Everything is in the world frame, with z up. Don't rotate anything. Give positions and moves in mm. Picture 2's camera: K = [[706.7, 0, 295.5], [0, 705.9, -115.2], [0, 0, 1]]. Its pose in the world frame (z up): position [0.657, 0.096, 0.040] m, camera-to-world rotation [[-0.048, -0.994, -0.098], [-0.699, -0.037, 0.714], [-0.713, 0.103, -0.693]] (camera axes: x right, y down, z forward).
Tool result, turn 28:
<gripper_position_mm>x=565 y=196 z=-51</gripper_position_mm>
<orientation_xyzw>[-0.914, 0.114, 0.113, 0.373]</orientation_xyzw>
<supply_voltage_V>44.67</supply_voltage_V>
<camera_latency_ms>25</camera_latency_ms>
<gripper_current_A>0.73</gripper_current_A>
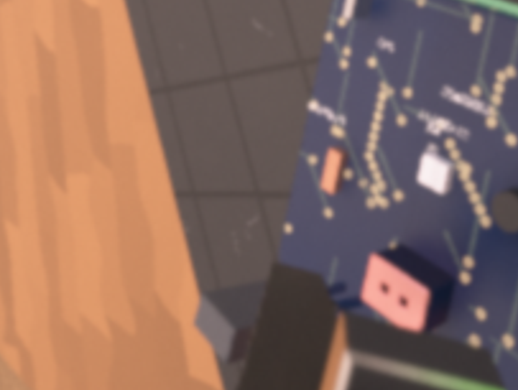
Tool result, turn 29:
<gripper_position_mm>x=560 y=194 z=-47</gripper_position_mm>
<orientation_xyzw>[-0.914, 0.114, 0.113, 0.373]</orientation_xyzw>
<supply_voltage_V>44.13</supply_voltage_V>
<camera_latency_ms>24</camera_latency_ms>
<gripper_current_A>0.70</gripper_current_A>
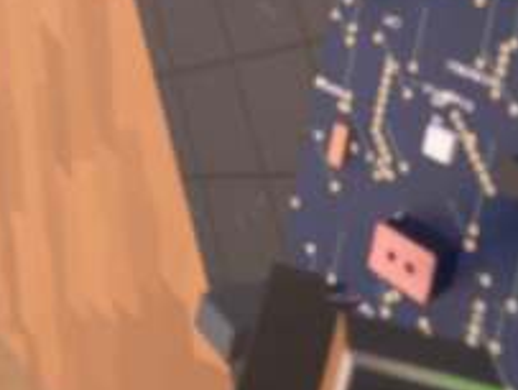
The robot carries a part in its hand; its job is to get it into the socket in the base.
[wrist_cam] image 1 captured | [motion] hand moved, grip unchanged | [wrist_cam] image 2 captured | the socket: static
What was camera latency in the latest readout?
24 ms
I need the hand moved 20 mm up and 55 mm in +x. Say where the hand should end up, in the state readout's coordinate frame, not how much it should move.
x=615 y=194 z=-27
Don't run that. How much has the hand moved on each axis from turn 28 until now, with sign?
x=-5 y=-2 z=4
